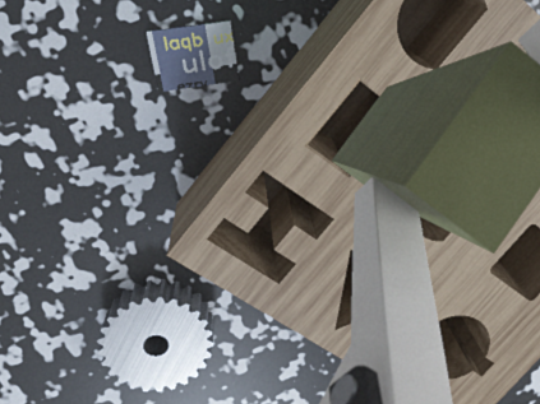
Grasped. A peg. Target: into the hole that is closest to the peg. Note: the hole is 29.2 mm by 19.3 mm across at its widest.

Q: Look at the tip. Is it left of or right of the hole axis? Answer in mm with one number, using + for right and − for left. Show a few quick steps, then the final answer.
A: Tip at [382, 140], hole at [354, 129]
Gap along the axis ≈ 41.5 mm
Pushed straight in, it lands at [355, 101]
Its miss has a component of 0.3 px right
Scale that way ≈ 2.8 px/mm
Offset = 0.3 / 2.8 = 0.1 mm
=> 0.1
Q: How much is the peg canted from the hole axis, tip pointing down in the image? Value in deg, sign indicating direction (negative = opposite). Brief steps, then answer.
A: Tip at [382, 140]
50 mm back along its center line: [430, 143]
If it were straight, that would be at [436, 218]
The difference has a component of 71.0 px up in the image
At about 4.43 px/mm, that's 71.0 / 4.43 = 16.0 mm
Its back end leans asin(16.0 / 50) = 19° that way, so its tip points down in the image
=> 19
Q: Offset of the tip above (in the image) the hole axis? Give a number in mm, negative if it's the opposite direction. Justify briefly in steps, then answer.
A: Tip at [382, 140], hole at [354, 129]
Gap along the axis ≈ 41.5 mm
Pushed straight in, it lands at [355, 101]
Its miss has a component of 27.4 px up in the image
Scale that way ≈ 2.72 px/mm
Offset = 27.4 / 2.72 = 10.1 mm
=> 10.1
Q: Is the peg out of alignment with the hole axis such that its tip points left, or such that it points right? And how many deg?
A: 1 degree right
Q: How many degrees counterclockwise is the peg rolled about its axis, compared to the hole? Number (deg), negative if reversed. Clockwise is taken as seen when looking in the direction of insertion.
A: 0
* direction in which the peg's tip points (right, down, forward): [-0.13, 0.01, 0.99]
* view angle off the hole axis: 21 degrees
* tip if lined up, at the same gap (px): [381, 173]
